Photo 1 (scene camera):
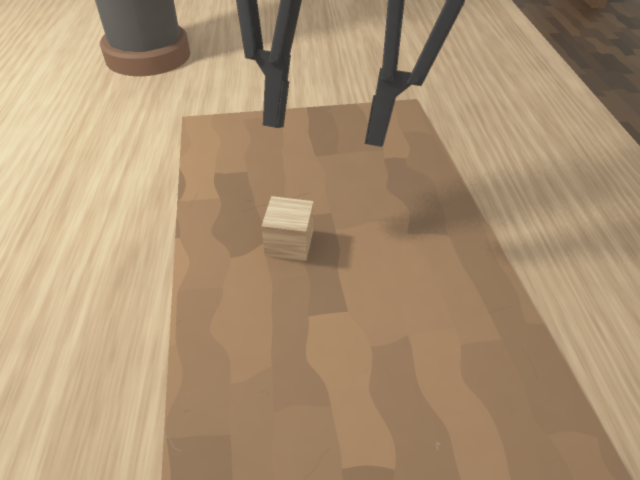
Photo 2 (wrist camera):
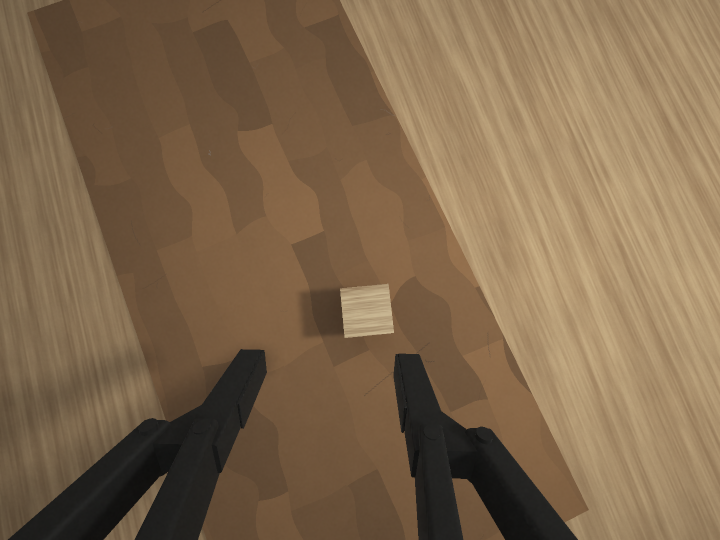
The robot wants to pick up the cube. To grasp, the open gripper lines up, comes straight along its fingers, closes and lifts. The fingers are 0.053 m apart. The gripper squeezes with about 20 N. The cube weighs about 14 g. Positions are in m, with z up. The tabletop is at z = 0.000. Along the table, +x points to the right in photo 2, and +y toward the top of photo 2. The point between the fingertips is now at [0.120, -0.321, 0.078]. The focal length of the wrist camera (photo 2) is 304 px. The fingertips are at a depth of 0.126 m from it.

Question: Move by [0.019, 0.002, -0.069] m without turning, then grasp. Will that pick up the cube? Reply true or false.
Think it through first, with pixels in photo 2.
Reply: Open fingertips: [328, 339] and [410, 342]
Their height above the table: 0.009 m
Way in: clear.
The fingers overlap it by 0.003 m from their tips.
They only catch its edge, so the first finger pushes it aside.
Answer: false

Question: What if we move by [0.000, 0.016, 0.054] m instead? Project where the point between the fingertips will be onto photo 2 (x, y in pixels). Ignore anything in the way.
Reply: [312, 333]

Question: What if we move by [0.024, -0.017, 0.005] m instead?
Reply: [389, 409]

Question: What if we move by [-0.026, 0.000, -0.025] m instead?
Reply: [282, 354]

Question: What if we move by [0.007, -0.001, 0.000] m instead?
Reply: [348, 365]

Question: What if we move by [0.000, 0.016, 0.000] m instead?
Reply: [330, 324]

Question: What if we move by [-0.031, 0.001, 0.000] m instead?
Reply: [255, 360]
